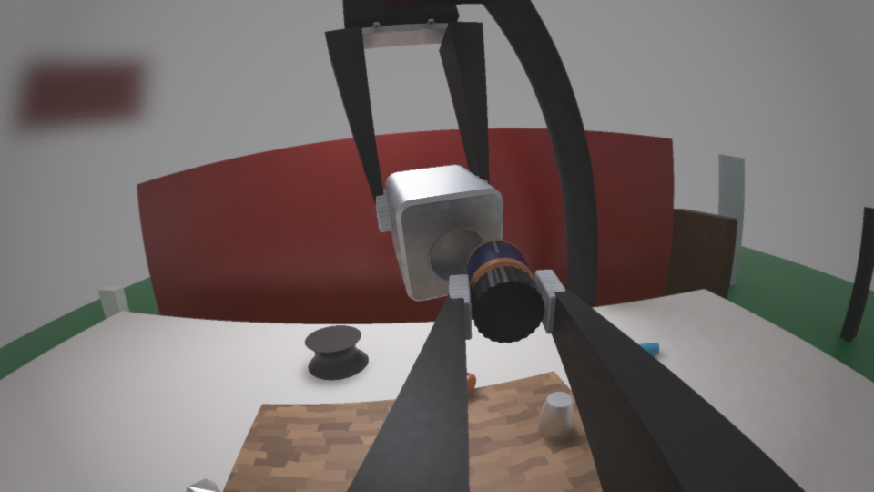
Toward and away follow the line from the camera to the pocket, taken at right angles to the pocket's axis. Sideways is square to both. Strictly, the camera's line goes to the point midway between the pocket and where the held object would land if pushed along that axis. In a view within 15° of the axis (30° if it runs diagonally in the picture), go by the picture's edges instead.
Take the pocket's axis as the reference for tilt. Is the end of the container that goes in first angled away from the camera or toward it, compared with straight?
away

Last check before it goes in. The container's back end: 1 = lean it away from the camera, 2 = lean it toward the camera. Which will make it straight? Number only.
1

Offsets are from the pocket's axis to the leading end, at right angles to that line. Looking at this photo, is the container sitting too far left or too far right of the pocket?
It's sitting too far right.

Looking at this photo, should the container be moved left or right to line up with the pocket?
It should be moved left.

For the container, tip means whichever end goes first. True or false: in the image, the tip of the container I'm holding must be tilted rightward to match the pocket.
False

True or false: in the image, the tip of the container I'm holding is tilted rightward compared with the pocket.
True

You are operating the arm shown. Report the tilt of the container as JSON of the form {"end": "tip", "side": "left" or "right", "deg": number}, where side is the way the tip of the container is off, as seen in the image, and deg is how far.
{"end": "tip", "side": "right", "deg": 10}
